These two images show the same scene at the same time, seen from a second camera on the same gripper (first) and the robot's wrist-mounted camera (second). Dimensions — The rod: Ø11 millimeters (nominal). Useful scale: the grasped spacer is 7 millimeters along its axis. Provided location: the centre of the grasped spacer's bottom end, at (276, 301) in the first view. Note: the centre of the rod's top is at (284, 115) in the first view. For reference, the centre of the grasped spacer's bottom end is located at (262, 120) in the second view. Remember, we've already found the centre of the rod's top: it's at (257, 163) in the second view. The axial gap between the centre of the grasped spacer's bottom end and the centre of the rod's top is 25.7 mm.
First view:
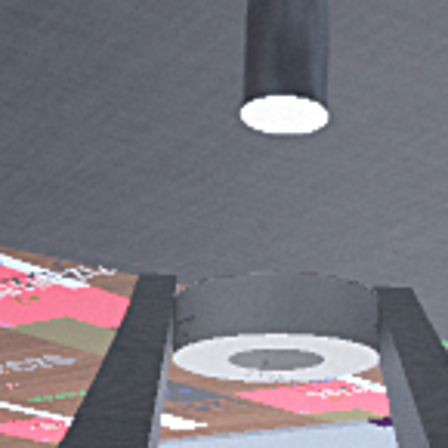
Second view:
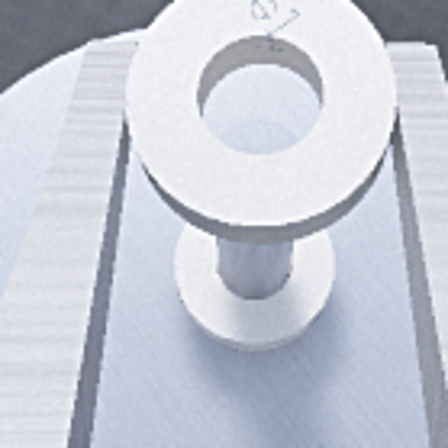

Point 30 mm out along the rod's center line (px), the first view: (275, 343)
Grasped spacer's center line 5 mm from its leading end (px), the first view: (276, 341)
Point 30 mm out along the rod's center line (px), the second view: (260, 68)
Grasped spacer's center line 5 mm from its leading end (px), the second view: (261, 102)
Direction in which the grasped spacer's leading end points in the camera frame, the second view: [0.03, 0.35, 0.94]
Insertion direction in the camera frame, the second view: [-0.01, 0.35, 0.94]
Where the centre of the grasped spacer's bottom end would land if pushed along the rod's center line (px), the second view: (259, 193)
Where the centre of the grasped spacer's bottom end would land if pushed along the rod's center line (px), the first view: (284, 103)

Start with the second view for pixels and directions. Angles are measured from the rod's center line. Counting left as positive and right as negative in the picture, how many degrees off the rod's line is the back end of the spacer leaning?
2°

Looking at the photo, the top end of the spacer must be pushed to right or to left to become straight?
right

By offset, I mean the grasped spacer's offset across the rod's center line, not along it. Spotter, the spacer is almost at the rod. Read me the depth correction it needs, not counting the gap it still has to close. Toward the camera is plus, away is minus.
-4 mm

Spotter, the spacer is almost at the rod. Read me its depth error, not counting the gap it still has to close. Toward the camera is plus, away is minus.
+4 mm
